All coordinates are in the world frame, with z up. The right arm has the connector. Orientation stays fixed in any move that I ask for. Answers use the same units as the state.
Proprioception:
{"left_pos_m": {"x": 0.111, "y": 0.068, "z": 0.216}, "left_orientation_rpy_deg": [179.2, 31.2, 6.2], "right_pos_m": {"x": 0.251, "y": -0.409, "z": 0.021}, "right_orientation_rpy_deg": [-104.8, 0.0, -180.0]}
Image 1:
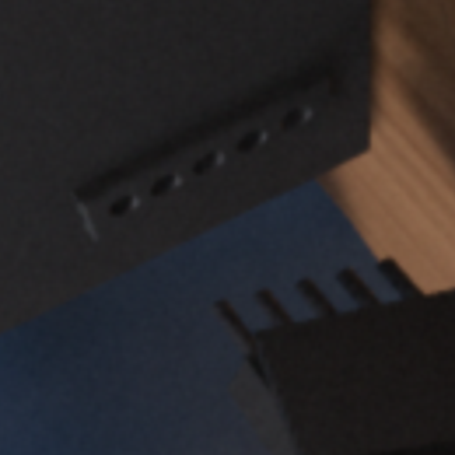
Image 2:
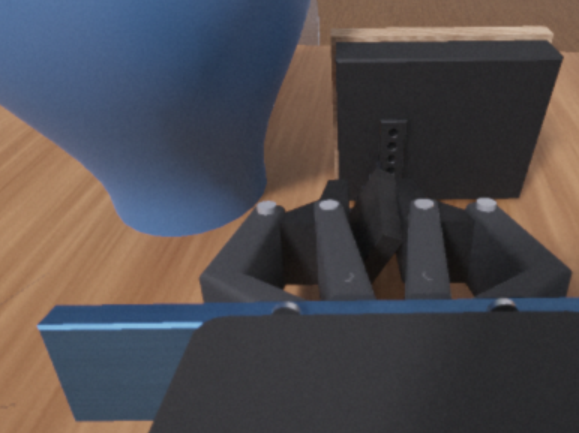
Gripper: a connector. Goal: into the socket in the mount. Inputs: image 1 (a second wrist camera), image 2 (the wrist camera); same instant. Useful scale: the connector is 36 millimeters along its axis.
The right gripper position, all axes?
{"x": 0.251, "y": -0.409, "z": 0.021}
